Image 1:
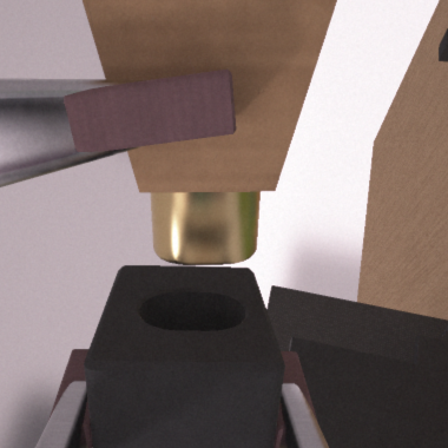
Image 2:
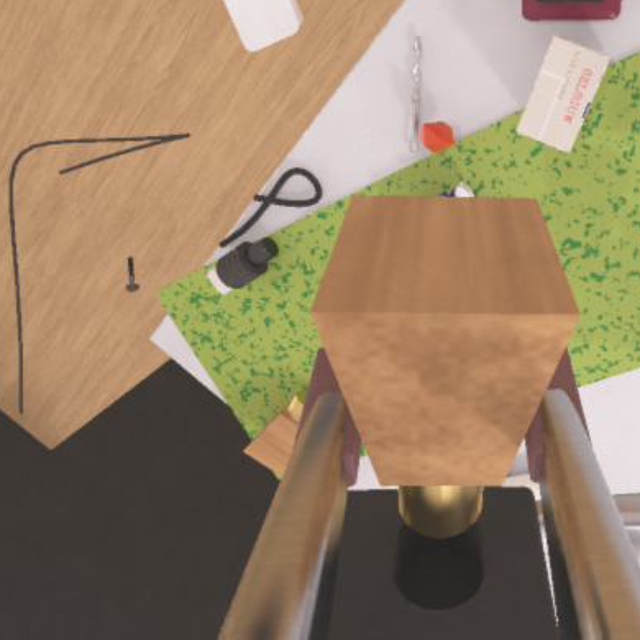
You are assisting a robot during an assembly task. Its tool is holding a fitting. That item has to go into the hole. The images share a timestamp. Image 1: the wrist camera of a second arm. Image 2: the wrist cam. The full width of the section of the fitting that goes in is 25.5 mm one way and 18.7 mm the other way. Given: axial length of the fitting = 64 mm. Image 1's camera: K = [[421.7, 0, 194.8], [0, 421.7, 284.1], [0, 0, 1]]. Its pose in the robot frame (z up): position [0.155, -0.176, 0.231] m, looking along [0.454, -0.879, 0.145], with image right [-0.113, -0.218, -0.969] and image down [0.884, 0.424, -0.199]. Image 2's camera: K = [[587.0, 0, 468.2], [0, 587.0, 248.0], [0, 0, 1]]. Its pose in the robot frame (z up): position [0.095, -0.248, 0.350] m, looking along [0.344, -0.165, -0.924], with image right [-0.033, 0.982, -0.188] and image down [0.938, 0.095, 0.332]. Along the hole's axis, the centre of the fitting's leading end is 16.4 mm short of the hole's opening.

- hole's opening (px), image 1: (192, 307)
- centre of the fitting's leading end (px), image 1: (205, 250)
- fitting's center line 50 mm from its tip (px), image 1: (206, 9)
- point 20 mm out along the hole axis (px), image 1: (194, 235)
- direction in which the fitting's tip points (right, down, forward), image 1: [0.01, 0.89, 0.46]
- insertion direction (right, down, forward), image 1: [-0.02, 0.90, 0.44]
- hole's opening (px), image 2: (439, 550)
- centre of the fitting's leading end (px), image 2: (440, 491)
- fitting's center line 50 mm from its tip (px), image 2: (444, 308)
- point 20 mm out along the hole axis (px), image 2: (439, 489)
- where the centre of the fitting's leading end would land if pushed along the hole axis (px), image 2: (440, 540)
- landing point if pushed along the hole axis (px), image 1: (203, 308)
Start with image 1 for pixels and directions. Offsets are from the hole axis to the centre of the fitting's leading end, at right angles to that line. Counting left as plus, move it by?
3 mm
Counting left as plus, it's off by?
-3 mm
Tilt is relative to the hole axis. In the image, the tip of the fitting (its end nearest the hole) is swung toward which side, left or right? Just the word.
right
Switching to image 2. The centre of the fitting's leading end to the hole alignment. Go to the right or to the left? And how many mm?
0 mm
